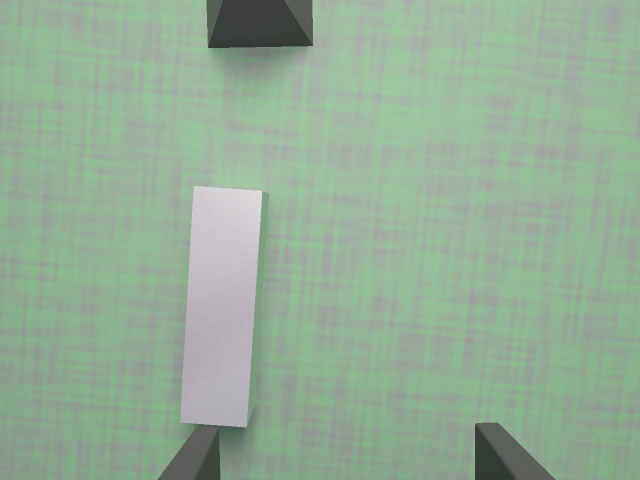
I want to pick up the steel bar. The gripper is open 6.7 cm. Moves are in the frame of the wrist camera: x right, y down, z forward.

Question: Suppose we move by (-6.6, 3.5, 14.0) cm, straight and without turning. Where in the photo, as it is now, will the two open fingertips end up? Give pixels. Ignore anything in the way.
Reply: (158, 406) and (275, 404)

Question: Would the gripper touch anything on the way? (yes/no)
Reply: no

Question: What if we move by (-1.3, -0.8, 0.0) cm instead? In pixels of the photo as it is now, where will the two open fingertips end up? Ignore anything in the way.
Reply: (170, 441) and (424, 436)
